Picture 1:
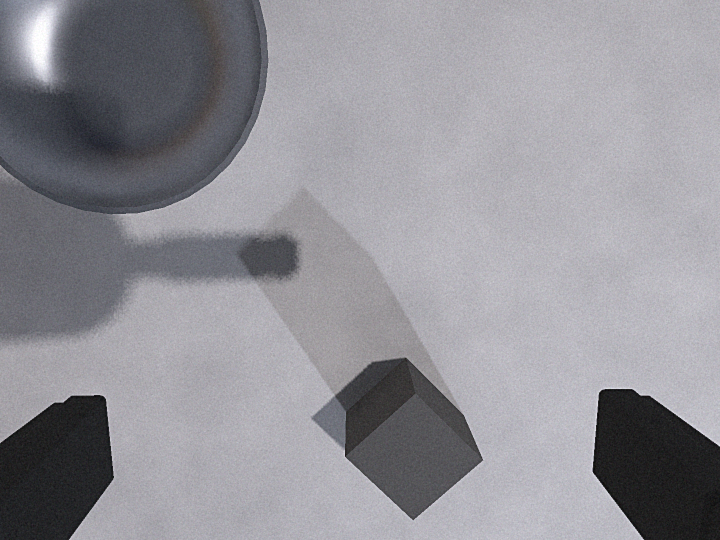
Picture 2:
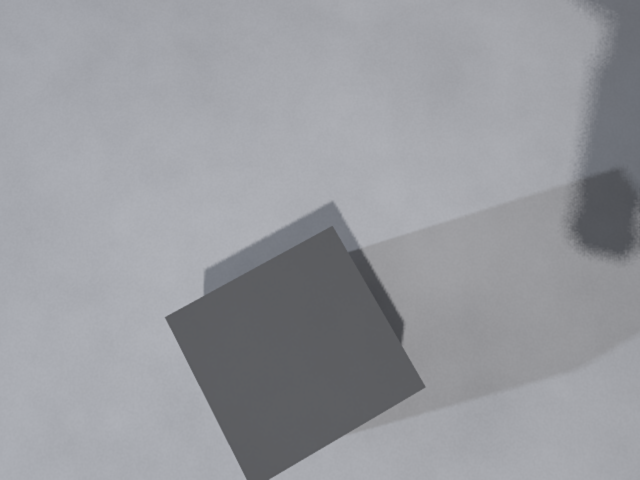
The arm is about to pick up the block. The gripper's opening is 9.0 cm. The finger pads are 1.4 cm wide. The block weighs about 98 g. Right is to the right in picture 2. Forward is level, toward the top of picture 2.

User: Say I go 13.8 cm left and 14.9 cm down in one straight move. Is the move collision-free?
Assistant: Yes
